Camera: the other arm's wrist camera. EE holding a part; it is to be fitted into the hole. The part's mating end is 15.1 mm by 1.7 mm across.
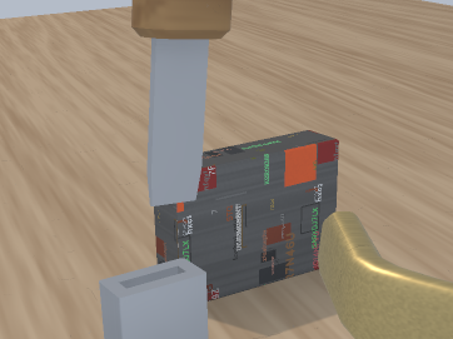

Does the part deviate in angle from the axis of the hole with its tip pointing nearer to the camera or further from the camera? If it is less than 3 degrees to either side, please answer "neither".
nearer
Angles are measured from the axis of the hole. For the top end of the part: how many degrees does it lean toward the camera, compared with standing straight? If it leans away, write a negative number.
-6°
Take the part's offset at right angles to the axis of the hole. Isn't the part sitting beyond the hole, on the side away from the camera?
No
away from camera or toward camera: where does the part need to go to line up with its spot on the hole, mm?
away from camera, 9.9 mm
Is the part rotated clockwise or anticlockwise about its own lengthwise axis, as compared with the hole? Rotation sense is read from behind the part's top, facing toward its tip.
anticlockwise
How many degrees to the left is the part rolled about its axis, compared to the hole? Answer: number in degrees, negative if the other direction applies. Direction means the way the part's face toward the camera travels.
-8
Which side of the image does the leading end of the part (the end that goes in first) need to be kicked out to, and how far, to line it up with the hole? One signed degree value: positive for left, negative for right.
-5°
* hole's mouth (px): (152, 276)
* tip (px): (173, 202)
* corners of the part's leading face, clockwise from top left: (149, 205), (193, 199), (195, 200), (152, 206)
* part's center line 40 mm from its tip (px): (181, 29)
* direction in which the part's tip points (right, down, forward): [-0.04, 0.94, 0.33]
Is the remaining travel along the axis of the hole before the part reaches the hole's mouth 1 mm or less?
no
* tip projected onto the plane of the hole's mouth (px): (177, 292)
